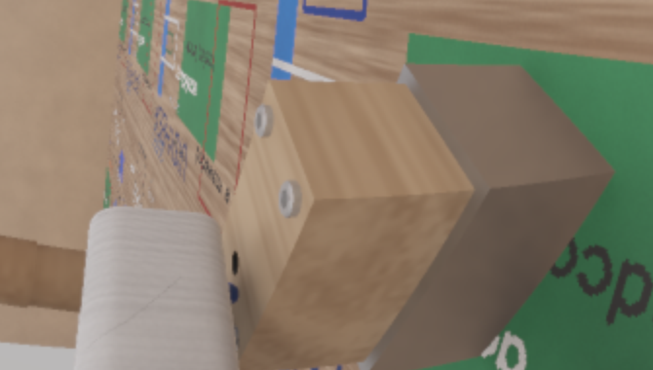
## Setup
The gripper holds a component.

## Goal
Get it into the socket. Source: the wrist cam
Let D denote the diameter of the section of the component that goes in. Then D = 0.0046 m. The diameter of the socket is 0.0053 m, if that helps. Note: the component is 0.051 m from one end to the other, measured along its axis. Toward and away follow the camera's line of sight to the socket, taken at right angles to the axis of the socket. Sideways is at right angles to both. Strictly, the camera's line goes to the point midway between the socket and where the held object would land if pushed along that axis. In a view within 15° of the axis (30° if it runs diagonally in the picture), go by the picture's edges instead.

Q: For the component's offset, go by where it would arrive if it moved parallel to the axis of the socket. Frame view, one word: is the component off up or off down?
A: down

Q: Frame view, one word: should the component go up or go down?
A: up

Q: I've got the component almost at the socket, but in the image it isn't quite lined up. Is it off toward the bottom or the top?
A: bottom

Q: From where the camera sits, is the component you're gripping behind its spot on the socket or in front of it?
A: In front

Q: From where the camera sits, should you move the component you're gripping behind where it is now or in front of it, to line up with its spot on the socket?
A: Behind

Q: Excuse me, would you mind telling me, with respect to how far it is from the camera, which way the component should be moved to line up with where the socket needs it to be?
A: Farther from the camera

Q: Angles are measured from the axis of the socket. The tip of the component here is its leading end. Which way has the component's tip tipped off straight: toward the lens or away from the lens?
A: Away from the lens, by 6°.

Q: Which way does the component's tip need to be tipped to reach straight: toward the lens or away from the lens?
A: Toward the lens, by 6°.

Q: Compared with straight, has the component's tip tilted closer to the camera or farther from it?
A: Farther from the camera.

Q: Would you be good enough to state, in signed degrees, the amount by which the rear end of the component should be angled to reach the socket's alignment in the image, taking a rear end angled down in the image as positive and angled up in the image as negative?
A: +4°

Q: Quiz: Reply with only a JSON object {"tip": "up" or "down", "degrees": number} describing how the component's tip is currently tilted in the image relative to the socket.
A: {"tip": "down", "degrees": 4}
